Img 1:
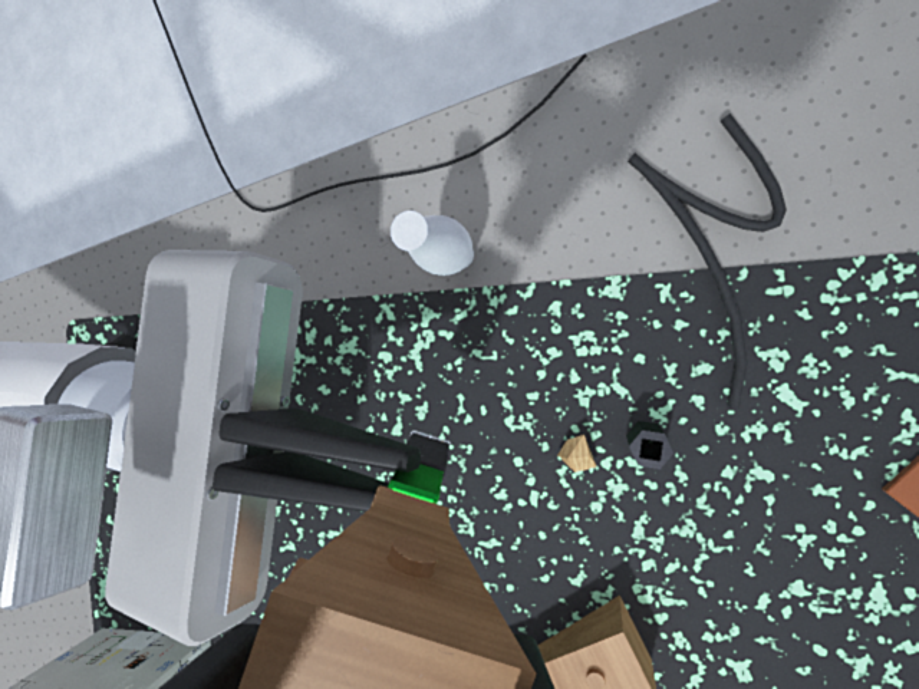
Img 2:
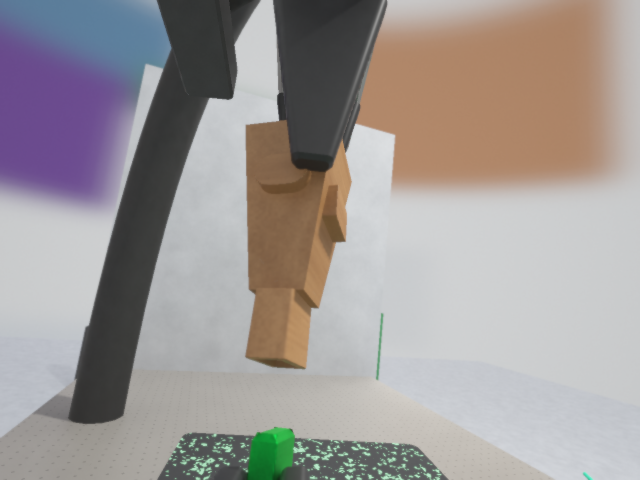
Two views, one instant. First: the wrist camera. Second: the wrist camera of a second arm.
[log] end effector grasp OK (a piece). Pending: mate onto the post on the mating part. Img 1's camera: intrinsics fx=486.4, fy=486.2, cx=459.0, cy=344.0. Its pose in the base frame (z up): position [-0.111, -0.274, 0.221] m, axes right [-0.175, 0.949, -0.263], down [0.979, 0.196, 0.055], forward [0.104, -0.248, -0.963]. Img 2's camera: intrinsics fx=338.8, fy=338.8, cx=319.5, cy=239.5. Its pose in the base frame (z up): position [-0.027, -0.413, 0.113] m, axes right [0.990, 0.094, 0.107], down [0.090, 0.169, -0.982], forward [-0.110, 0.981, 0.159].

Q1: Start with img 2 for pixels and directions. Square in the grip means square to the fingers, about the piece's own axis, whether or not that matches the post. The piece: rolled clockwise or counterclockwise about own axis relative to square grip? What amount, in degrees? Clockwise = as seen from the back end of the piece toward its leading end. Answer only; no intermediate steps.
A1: Clockwise, 18°

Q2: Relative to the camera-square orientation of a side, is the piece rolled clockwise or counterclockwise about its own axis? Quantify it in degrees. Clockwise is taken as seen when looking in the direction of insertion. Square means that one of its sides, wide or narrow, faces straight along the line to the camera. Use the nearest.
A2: Clockwise, 20°

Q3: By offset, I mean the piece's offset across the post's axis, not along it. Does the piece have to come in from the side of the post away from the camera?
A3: Yes

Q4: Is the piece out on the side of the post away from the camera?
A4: Yes

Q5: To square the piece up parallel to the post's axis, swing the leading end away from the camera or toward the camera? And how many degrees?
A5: Away, 3°

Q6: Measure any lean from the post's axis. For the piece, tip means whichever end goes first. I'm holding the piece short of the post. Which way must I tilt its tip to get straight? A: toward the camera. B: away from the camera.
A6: B

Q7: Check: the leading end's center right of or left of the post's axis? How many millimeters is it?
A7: Left, 1.6 mm

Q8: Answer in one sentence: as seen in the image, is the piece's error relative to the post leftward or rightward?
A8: Its error is leftward.

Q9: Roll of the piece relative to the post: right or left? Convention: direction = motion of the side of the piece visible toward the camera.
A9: Left

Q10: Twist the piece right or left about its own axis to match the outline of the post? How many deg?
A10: Right, 2°
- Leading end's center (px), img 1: (408, 514)
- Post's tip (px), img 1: (411, 499)
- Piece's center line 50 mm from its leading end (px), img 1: (388, 623)
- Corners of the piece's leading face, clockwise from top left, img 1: (379, 484), (450, 508), (437, 544), (366, 521)
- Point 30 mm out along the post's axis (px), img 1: (397, 541)
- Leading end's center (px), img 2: (277, 364)
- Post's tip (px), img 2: (275, 430)
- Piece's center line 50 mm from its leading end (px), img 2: (296, 213)
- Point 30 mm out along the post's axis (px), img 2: (289, 316)
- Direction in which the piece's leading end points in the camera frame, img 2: [-0.08, 0.89, -0.44]
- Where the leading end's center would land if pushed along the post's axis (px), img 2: (269, 429)
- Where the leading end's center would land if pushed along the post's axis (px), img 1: (414, 494)
